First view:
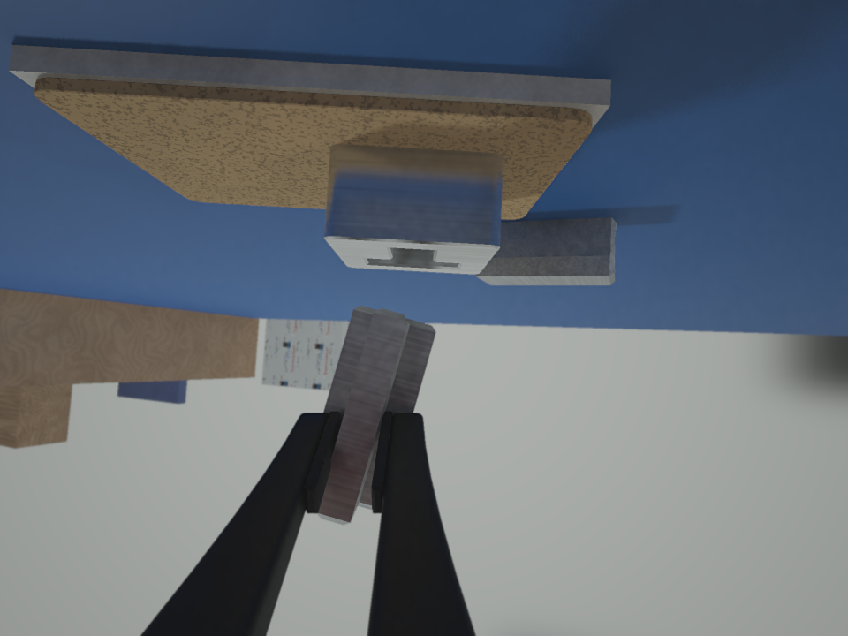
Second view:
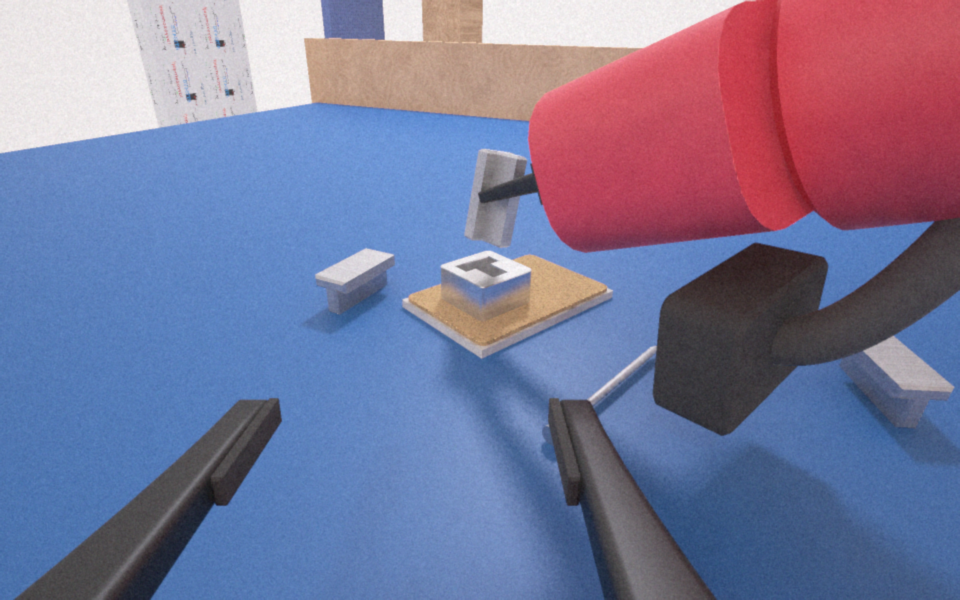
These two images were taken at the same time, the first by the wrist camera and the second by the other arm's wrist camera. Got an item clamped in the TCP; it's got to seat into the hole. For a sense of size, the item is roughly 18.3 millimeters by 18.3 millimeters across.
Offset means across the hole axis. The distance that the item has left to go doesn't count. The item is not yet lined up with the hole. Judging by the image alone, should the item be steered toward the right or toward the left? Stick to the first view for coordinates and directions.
Toward the right
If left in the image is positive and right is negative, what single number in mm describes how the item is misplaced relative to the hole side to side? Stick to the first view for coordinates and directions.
+2.9 mm
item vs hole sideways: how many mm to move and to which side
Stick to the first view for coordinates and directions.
2.9 mm, right
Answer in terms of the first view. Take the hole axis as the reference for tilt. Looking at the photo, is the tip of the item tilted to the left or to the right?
To the right.
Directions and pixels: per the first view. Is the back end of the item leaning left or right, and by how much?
Left, 13°
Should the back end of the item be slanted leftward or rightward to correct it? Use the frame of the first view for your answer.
It should be slanted rightward.
